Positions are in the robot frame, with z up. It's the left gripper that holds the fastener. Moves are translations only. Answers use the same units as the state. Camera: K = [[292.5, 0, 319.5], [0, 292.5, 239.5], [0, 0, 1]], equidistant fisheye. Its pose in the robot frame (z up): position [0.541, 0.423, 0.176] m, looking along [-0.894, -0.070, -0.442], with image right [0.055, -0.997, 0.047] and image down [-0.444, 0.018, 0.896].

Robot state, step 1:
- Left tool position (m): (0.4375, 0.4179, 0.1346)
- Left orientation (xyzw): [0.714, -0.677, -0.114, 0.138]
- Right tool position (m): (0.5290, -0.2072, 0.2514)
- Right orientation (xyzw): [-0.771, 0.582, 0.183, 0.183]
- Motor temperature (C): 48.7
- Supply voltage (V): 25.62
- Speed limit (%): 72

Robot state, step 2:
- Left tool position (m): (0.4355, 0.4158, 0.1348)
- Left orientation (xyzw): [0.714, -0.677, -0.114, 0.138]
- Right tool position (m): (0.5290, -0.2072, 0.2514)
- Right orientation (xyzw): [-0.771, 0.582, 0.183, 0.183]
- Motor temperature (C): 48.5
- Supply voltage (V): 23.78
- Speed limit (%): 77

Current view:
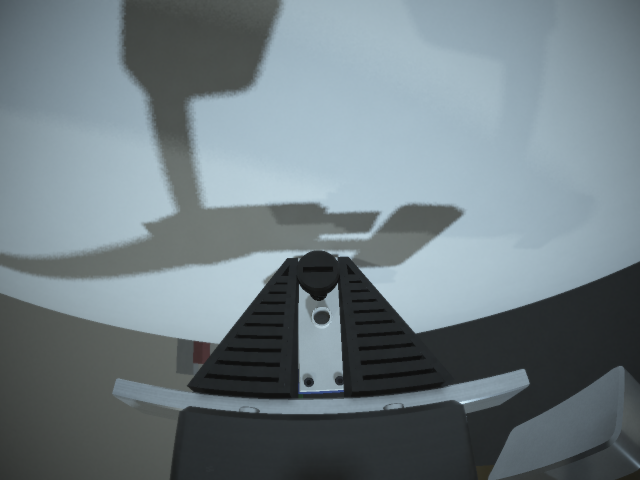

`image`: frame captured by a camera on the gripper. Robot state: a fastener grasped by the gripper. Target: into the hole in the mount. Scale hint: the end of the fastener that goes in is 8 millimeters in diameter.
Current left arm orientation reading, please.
[0.714, -0.677, -0.114, 0.138]
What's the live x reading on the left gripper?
0.4355
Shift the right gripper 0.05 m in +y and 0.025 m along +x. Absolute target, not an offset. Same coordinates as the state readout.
(0.5540, -0.1572, 0.2514)
